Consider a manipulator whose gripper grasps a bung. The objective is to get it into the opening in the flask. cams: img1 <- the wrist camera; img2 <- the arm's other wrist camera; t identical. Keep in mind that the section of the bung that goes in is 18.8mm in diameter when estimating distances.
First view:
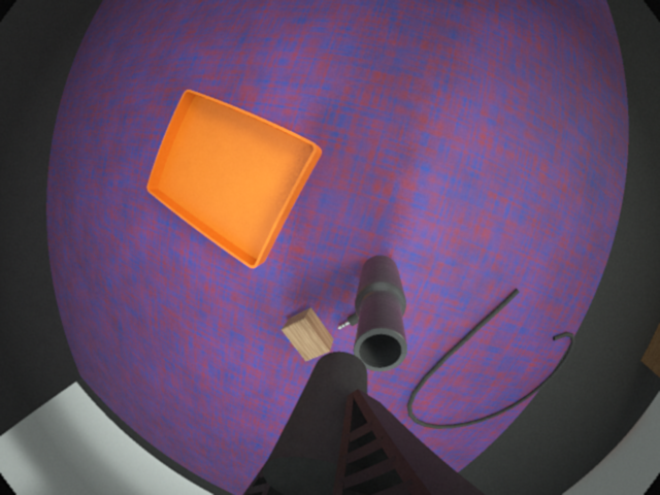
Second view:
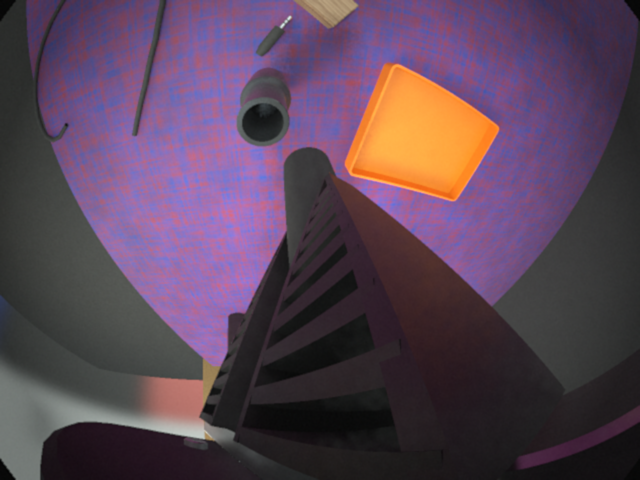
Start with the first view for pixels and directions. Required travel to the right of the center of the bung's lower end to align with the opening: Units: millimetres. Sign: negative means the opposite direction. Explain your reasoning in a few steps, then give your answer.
Tip at (340, 373), opening at (380, 351)
Gap along the axis ≈ 31.7 mm
Pushed straight in, it lands at (351, 327)
Its miss has a component of 31.5 px to the left
Scale that way ≈ 2.26 px/mm
Offset = 31.5 / 2.26 = 13.9 mm
Answer: +13.9
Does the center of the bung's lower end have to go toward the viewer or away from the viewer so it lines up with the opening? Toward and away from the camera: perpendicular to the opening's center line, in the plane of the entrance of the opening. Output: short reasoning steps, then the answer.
The first view: tip at (340, 373), opening at (380, 351)
The second view: tip at (306, 167), opening at (262, 122)
Let g be the gap along the axis, d the offset away from the first view's camera, and s the offset to the right in the first view
s ≈ -14.0 mm
In the first view it looks 7.6 mm out along the axis: 0.58 g + 0.81 d + 0.08 s = 7.6
In the second view it looks 14.7 mm out along the axis: 0.3 g - 0.88 d + 0.38 s = 14.7
Solving: g = 31.7 mm, d = -11.9 mm
Answer: Away
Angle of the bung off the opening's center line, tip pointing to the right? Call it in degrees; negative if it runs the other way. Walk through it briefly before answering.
Tip at (340, 373)
30 mm back along its center line: (324, 441)
If it were straight, that would be at (320, 449)
The difference has a component of 3.5 px to the right
At about 4.36 px/mm, that's 3.5 / 4.36 = 0.8 mm
Its back end leans asin(0.8 / 30) = 2° that way, so its tip points to the left
Answer: -2
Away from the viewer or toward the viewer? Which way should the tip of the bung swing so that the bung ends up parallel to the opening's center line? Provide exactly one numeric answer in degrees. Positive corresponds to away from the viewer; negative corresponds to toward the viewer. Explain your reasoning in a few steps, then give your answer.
If it were straight, the bung would be seen about 41° from end-on
It's seen about 35° from end-on
Its back end leans 41 - 35 = 6° toward the viewer, so its tip points away from the viewer
Answer: -6
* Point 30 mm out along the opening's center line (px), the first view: (379, 398)
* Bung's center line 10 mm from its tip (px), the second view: (310, 184)
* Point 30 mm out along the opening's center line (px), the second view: (260, 148)
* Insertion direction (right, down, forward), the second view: [-0.17, -0.71, 0.68]
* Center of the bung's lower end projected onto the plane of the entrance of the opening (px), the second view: (298, 136)
